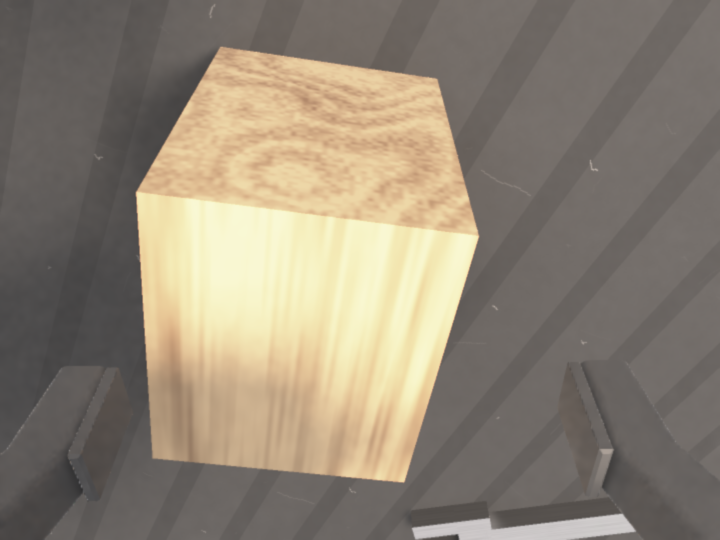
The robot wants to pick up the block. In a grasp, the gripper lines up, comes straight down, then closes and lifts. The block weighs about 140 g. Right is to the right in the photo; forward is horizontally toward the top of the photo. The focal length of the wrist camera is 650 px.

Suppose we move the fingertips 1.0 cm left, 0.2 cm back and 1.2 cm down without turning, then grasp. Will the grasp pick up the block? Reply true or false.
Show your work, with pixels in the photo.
Open fingertips: (97, 347) and (493, 342)
Their height above the table: 6.4 cm
Way in: clear.
The fingers overlap it by 0.7 cm from their tips.
Width at the pads: 5.5 cm
Once gripped, the pads press on it about 10° from head-on.
Weight: about 140 g
Center of mass: (307, 252), 0.2 cm horizontally from the middle of where it's gripped
The pads can hold that.
Answer: true
